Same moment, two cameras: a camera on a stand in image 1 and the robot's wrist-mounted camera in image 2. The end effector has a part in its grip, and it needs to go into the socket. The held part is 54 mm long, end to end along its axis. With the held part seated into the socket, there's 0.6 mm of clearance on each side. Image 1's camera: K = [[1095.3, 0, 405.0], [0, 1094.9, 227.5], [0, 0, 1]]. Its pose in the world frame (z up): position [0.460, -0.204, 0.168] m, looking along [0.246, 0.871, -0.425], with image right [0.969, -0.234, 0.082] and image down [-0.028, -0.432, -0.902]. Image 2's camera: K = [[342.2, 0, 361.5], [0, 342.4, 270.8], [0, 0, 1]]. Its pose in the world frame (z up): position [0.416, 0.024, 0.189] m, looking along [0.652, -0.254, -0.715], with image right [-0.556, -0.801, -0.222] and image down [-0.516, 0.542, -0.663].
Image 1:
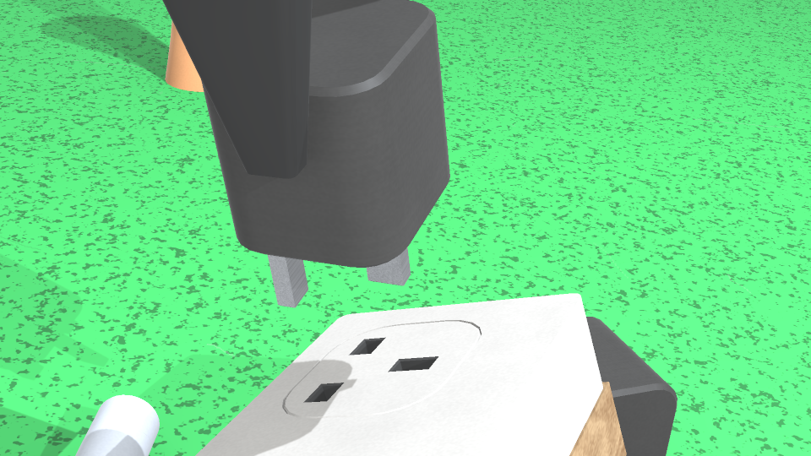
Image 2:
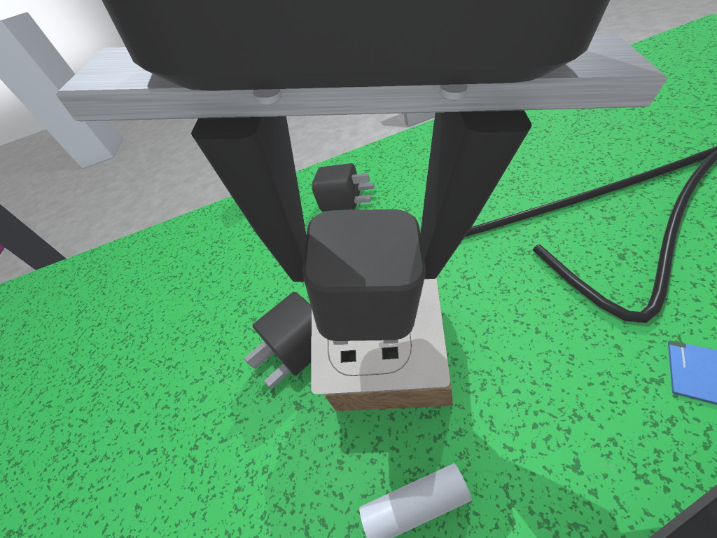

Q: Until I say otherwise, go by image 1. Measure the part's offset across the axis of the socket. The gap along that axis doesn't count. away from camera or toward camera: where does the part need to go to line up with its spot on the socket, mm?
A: away from camera, 5 mm
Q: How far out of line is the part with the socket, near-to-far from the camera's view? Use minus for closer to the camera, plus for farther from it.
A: -5 mm
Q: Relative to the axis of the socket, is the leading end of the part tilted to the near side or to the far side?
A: far side
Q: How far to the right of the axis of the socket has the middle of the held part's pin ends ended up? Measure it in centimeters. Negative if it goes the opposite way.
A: 0.0
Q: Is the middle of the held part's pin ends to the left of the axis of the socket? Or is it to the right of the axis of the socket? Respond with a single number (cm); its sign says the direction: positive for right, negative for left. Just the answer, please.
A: 0.0
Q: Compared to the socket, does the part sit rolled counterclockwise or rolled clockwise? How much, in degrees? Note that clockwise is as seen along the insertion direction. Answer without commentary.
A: 0.0°
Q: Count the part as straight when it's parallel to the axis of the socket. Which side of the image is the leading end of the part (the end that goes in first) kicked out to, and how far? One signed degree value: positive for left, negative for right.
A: 6.6°
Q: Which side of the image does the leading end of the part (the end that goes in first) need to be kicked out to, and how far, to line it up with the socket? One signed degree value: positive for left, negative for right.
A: -6.6°
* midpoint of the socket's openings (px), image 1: (383, 366)
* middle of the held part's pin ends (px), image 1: (356, 274)
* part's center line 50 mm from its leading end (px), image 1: (323, 57)
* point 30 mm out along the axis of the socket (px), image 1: (345, 240)
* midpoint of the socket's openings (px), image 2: (367, 336)
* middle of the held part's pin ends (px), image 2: (365, 321)
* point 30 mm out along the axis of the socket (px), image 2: (354, 325)
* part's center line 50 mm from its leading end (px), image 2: (363, 252)
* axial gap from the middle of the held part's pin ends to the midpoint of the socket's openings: 2.3 cm
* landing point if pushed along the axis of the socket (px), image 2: (374, 330)
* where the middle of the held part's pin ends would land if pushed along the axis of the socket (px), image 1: (386, 373)
